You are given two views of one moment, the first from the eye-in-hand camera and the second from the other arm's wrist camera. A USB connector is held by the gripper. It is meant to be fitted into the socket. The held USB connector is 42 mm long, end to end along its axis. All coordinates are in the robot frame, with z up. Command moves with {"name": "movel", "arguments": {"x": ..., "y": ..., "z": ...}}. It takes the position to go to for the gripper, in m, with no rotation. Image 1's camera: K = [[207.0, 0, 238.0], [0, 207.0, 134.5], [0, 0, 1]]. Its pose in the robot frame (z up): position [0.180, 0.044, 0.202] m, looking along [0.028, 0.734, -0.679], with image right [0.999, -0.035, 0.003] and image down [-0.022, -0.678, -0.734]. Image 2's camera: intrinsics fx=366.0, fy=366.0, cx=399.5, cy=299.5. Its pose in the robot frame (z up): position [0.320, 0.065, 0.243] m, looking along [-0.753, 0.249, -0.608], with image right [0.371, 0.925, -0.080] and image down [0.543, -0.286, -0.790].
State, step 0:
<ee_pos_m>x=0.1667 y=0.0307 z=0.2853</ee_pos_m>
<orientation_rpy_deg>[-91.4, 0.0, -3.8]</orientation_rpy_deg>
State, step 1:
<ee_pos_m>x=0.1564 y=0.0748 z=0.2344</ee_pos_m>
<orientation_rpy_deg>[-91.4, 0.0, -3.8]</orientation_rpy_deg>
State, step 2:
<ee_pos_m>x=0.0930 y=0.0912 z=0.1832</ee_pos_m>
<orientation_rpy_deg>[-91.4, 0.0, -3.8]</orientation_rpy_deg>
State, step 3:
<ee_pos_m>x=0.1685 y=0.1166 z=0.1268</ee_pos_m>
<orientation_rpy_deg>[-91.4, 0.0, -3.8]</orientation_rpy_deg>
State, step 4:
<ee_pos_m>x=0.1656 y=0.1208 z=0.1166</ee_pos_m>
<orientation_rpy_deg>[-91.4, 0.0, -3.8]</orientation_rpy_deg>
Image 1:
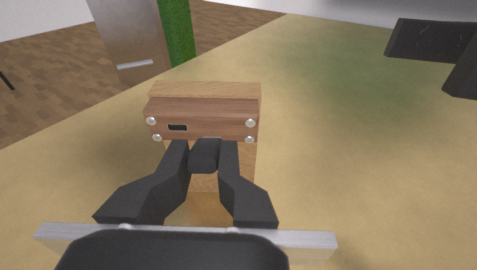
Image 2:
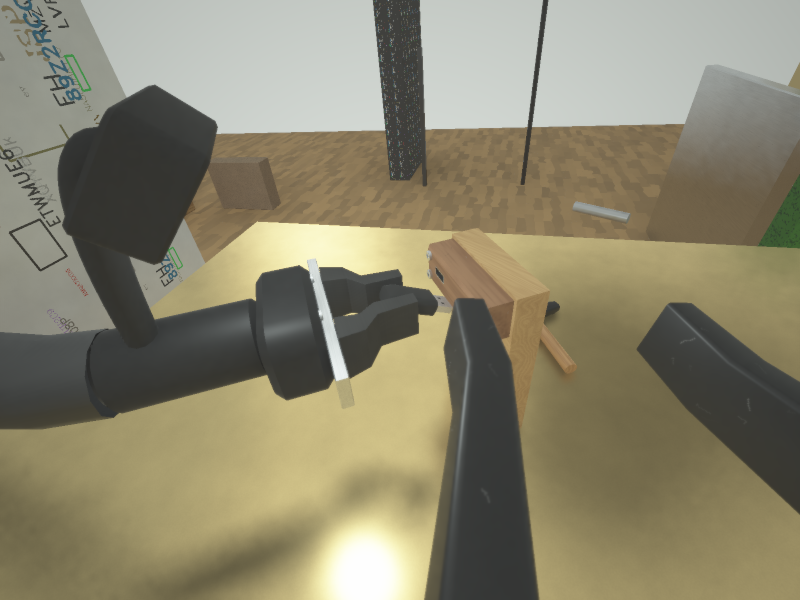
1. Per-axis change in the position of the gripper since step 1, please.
x=0.0092 y=0.0460 z=-0.1178

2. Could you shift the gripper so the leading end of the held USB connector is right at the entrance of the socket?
{"name": "movel", "arguments": {"x": 0.1421, "y": 0.1276, "z": 0.1221}}
